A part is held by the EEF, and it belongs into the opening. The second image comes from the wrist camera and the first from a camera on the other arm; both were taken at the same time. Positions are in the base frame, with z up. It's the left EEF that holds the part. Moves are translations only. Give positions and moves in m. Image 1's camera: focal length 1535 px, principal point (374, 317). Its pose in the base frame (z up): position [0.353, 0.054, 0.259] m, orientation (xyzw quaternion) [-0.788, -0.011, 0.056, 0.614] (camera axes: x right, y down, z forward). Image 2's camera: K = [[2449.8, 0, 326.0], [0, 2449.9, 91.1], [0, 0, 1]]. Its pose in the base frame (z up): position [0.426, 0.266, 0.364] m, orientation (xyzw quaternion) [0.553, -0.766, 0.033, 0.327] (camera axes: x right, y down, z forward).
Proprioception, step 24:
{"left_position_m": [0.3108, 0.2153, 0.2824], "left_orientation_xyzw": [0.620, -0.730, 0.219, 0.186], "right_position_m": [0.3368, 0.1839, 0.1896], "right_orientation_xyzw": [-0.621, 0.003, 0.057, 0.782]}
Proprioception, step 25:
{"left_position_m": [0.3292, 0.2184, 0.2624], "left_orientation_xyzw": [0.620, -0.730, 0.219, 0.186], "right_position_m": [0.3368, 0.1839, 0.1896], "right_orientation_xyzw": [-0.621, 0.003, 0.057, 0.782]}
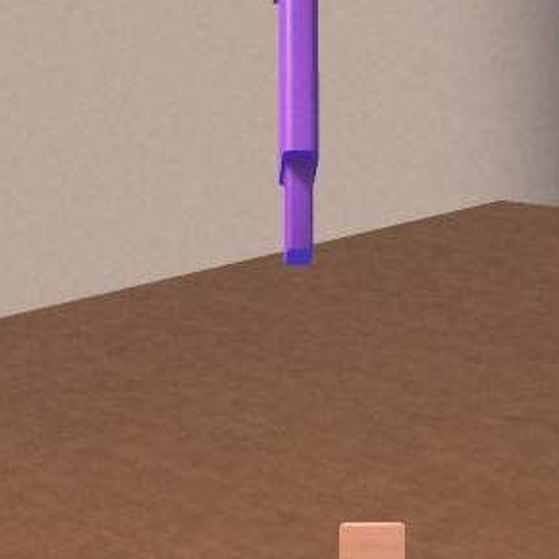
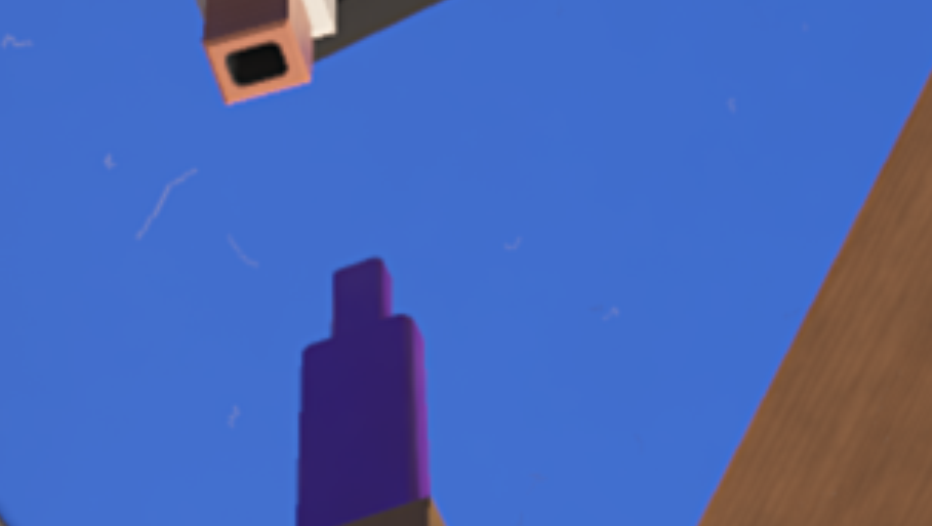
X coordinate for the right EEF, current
0.3368

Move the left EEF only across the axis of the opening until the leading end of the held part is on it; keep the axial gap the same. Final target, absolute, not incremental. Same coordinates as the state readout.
[0.3349, 0.2246, 0.2583]

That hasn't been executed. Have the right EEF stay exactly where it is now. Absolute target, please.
[0.3368, 0.1839, 0.1896]
